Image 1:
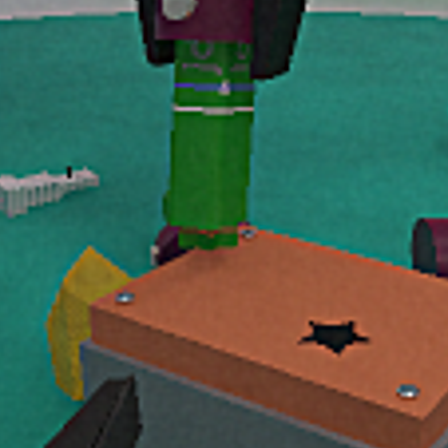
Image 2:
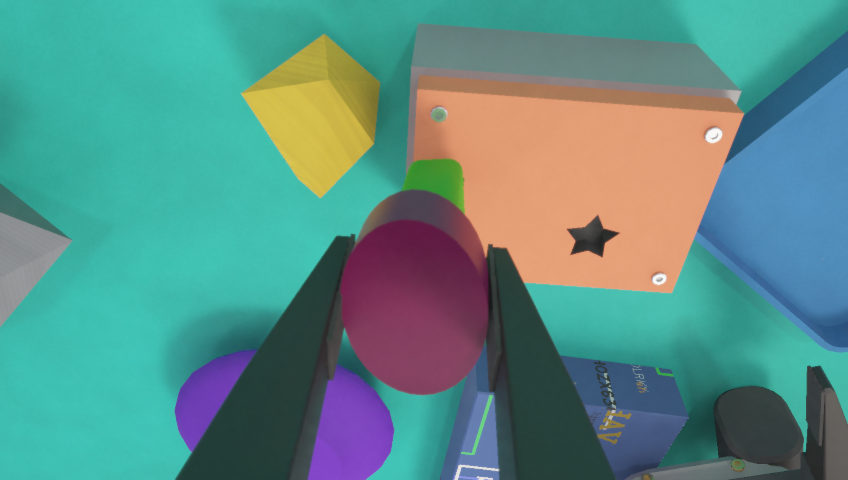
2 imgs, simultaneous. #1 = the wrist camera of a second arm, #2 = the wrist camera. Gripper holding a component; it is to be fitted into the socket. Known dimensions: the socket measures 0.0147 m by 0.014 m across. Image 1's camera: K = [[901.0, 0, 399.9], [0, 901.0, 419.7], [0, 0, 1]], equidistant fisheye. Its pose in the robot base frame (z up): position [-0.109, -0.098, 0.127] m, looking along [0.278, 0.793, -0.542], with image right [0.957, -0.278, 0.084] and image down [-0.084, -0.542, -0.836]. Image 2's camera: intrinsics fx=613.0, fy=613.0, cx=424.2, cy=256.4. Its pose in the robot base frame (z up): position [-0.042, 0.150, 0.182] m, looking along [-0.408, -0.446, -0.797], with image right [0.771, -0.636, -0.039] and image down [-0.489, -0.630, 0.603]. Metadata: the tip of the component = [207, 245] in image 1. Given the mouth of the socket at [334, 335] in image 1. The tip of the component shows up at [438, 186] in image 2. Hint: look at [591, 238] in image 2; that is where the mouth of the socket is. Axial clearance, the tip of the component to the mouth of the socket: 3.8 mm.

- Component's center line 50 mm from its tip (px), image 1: [219, 21]
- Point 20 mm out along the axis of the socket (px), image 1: [340, 239]
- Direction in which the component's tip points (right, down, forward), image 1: [-0.10, 0.91, 0.39]
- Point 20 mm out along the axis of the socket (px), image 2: [606, 285]
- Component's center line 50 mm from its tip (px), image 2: [418, 289]
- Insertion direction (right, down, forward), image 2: [0.04, -0.60, 0.80]
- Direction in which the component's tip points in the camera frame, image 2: [0.09, -0.47, 0.88]
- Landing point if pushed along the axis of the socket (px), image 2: [438, 178]
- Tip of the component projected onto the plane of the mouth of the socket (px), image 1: [207, 260]

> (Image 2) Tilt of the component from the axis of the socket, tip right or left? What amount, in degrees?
Right, 1°

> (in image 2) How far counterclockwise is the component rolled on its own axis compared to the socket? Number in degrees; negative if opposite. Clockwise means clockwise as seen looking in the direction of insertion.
9

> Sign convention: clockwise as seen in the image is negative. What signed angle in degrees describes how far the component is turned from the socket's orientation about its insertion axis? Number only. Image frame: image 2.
9

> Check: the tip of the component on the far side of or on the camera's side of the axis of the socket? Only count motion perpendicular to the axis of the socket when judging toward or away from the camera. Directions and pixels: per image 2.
Camera's side

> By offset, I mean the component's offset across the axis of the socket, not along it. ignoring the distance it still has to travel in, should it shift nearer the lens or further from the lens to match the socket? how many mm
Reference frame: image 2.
further from the lens, 25.9 mm

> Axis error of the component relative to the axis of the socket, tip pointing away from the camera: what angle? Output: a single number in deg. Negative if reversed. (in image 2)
10

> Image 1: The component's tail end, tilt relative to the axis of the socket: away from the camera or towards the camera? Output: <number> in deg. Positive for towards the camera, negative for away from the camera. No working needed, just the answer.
-9

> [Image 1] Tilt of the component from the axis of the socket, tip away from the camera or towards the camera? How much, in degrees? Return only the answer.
Towards, 9°
